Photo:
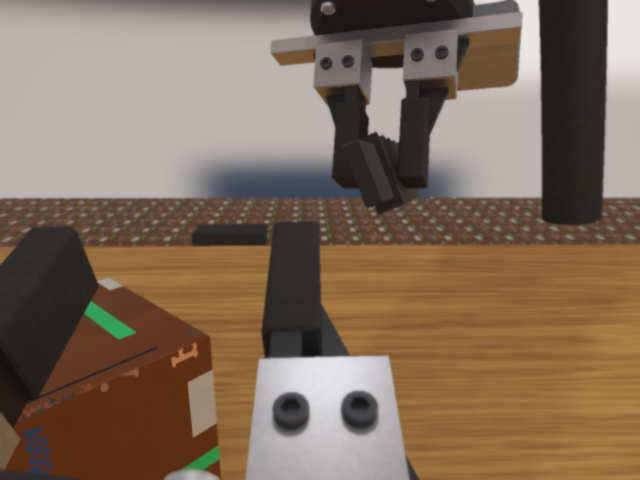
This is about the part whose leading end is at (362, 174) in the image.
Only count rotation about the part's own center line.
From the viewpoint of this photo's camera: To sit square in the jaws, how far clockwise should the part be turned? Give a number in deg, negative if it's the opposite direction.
21

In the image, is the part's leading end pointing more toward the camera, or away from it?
Toward

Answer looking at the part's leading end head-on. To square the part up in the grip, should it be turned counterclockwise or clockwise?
Clockwise

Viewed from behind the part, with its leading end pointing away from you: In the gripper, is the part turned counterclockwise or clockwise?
Clockwise

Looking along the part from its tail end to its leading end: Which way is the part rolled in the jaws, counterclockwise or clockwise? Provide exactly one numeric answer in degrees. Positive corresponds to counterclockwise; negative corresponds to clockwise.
-21
